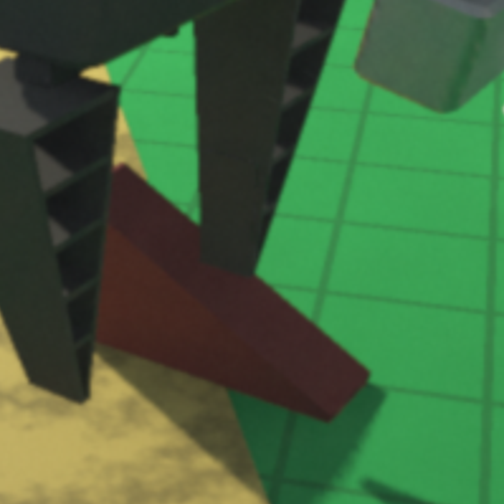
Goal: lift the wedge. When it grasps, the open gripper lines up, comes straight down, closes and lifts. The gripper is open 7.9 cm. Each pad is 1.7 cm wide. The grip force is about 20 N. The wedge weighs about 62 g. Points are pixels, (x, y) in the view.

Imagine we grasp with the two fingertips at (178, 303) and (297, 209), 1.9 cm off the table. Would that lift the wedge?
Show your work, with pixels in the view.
Way in: a finger hits the wedge at (151, 247).
Answer: No.
